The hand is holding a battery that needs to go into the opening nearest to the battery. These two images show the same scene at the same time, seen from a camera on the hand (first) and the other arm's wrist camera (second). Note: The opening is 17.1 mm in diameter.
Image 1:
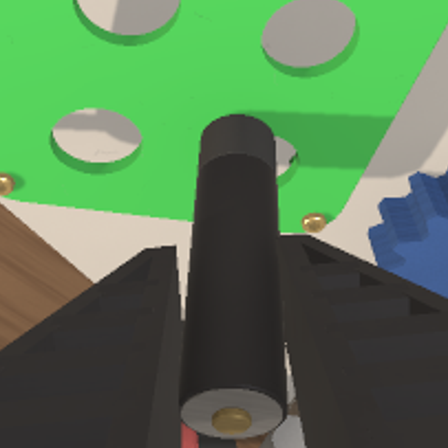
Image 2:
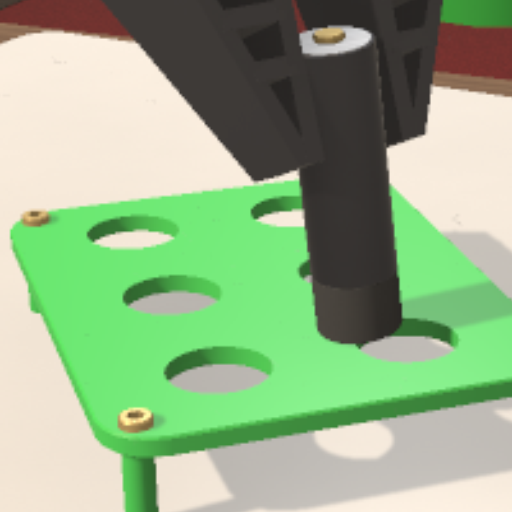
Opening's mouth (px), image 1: (256, 165)
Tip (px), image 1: (237, 140)
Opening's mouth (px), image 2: (406, 339)
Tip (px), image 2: (360, 325)
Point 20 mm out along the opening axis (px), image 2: (406, 226)
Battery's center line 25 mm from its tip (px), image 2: (345, 187)
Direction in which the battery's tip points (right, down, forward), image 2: [0.08, 0.90, 0.42]
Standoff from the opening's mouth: 0.8 mm
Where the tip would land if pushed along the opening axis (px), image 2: (360, 329)
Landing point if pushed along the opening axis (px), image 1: (237, 138)

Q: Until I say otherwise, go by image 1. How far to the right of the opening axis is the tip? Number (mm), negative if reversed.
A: -3.0

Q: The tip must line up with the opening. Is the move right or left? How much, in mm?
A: 3.0 mm right

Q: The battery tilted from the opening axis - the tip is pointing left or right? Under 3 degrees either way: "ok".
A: Right

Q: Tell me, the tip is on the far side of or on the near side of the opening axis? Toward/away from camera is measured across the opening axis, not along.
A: Near side
